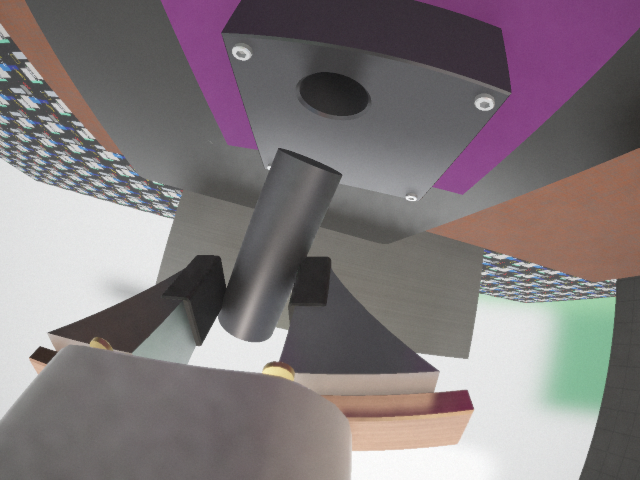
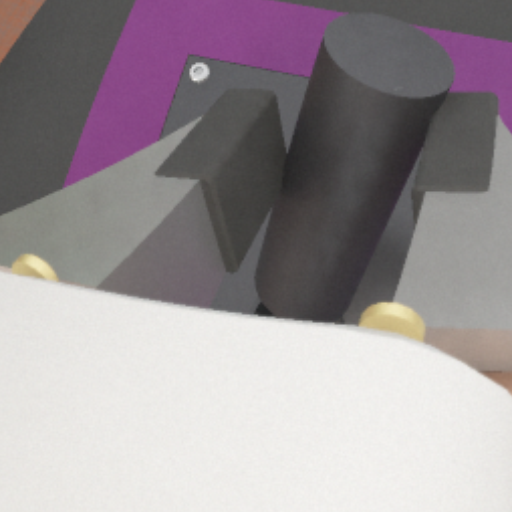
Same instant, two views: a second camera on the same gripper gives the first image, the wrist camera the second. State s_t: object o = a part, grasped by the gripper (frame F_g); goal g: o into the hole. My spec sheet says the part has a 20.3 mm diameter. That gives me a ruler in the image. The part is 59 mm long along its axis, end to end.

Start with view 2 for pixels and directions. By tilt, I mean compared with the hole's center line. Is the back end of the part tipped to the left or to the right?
right
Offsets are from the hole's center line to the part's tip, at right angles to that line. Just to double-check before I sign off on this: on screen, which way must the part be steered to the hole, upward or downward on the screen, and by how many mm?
Downward, 8 mm
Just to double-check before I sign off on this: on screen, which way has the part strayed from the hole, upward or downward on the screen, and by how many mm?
Upward, 8 mm
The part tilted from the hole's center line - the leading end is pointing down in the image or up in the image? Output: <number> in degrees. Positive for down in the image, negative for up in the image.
27
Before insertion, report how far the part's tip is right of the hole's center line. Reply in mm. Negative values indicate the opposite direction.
3
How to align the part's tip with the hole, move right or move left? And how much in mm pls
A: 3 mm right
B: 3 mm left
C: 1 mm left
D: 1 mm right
B
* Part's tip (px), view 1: x=310, y=161
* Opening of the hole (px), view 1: x=332, y=98
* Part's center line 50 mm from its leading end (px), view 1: x=253, y=302
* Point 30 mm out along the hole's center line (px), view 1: x=309, y=190
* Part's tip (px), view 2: x=303, y=284
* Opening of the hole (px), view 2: x=295, y=328
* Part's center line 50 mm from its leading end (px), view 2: x=372, y=99
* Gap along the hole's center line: 18 mm
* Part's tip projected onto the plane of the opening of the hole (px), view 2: x=312, y=297
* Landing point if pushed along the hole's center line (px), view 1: x=323, y=111
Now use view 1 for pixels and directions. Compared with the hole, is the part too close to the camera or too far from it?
Too far
